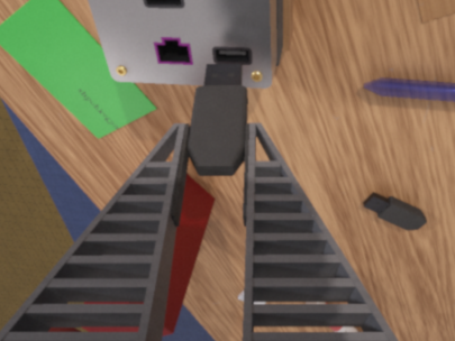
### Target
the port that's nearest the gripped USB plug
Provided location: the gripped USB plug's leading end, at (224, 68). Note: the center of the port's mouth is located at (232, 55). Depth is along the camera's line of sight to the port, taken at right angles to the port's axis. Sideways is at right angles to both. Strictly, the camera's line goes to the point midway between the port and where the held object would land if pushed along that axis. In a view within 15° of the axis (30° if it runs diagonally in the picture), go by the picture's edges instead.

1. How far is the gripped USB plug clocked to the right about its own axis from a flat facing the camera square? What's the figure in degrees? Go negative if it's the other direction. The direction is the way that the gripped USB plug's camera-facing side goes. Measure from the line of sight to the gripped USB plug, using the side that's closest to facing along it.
-9

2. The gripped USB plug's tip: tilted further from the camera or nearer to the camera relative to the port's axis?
nearer

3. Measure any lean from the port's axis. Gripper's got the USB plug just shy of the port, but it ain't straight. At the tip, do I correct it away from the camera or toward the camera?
Away

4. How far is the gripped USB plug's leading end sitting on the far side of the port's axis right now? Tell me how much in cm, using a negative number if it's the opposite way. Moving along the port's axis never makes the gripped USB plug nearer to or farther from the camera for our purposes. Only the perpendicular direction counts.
-0.09

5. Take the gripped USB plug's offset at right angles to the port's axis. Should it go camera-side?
No.

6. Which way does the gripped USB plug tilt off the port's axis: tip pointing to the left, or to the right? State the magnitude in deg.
12° left

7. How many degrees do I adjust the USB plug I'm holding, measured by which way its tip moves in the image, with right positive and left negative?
12°

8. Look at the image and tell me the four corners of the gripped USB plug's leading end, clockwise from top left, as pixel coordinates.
(206, 63), (241, 63), (242, 72), (207, 73)

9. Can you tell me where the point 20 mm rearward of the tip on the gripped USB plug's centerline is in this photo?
(220, 112)

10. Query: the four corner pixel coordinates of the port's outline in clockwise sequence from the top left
(214, 49), (248, 50), (249, 62), (216, 61)

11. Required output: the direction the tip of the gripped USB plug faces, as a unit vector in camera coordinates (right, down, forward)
[0.00, -0.77, 0.63]

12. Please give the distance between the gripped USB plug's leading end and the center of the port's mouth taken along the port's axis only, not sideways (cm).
1.11

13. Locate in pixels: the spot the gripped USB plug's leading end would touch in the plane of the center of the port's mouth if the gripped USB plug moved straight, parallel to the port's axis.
(231, 53)
